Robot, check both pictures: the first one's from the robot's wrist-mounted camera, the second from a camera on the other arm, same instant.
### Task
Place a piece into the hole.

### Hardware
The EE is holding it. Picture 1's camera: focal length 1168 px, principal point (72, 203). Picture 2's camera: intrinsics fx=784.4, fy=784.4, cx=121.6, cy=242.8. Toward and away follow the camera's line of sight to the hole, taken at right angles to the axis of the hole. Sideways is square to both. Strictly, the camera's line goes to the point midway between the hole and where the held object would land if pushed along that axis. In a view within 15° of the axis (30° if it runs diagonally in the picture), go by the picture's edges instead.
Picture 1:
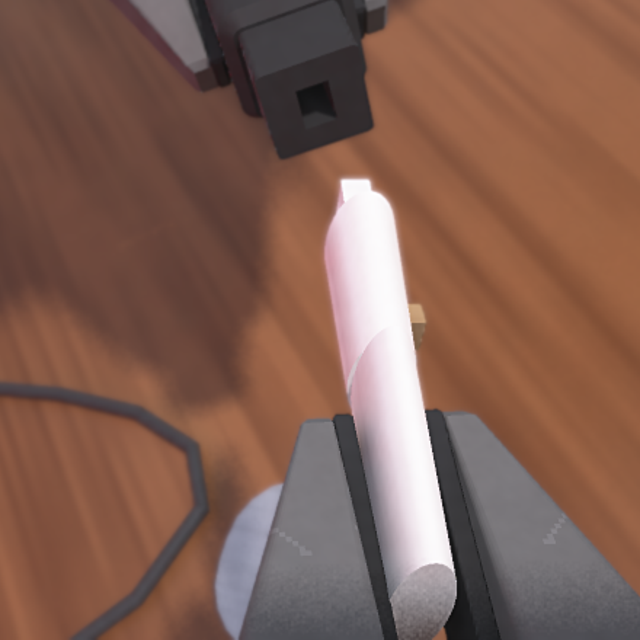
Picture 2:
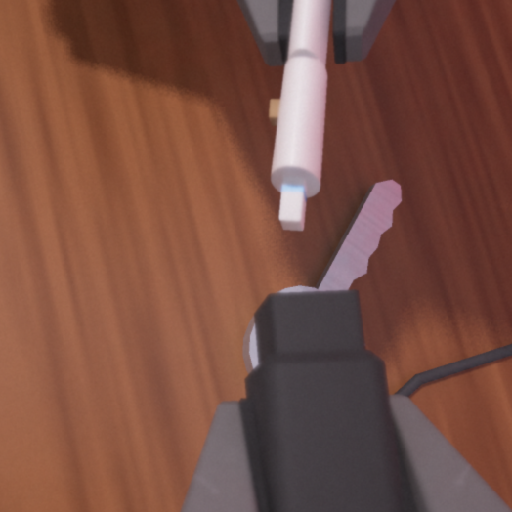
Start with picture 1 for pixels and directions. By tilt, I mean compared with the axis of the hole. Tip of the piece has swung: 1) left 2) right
2
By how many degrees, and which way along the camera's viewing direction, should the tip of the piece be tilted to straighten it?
5° toward the camera
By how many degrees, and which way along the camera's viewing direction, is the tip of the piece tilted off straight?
5° away from the camera
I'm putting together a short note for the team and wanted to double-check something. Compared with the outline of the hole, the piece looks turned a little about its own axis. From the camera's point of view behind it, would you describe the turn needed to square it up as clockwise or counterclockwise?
Counterclockwise
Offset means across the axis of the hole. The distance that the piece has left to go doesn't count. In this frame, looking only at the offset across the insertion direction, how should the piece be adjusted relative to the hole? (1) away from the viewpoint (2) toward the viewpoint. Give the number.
2
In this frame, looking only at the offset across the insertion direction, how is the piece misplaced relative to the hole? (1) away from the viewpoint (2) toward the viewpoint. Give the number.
1
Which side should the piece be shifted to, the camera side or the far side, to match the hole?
The camera side, 1.8 mm.
